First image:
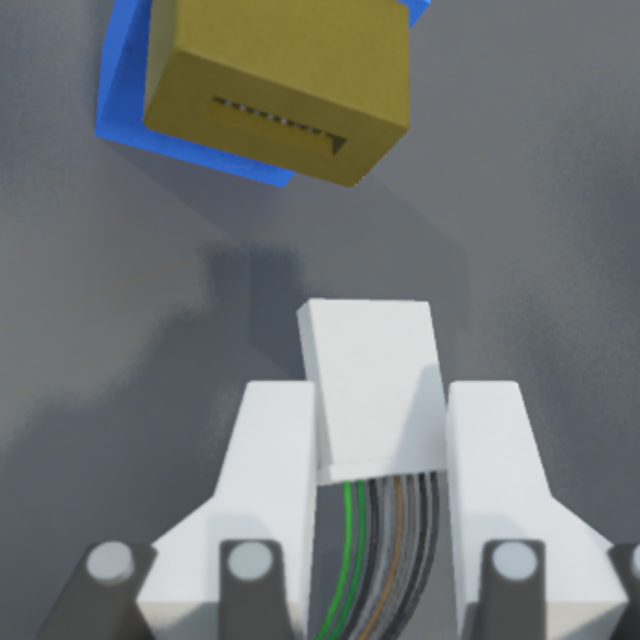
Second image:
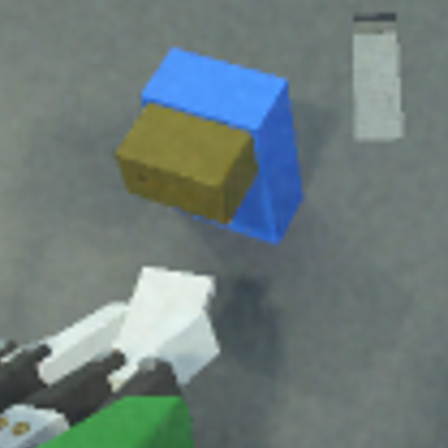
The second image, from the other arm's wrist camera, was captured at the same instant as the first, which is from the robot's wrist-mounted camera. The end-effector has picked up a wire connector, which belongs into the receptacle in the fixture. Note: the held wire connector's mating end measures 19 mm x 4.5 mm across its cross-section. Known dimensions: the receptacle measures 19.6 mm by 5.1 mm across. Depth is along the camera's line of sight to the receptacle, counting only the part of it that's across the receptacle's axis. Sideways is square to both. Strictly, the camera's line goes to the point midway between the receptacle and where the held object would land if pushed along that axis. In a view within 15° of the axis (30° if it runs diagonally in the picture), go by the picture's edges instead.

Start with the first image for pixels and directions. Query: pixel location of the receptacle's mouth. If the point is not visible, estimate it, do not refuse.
(276,128)
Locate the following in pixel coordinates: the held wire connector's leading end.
(363,304)
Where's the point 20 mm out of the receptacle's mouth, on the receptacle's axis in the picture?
(272,261)
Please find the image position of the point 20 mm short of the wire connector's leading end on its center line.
(385,442)
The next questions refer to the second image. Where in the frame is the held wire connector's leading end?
(179,275)
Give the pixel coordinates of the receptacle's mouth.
(171,190)
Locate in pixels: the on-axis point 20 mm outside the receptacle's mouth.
(136,247)
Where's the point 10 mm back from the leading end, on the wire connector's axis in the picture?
(168,308)
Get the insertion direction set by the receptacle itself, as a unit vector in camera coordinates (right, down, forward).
[0.35, -0.75, 0.56]
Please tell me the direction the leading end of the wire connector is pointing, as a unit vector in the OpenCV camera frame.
[0.18, -0.79, 0.59]
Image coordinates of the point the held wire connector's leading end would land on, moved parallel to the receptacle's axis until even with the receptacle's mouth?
(218,208)
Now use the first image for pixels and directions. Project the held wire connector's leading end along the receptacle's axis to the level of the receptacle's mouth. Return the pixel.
(364,161)
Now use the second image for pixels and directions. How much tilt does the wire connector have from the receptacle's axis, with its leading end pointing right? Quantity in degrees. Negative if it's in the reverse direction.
-9
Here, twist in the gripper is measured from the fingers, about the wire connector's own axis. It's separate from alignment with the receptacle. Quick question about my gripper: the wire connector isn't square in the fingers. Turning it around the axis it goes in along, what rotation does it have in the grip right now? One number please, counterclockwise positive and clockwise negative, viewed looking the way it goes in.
-29°
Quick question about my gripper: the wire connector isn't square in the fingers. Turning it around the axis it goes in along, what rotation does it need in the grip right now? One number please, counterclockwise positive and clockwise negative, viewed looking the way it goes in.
29°
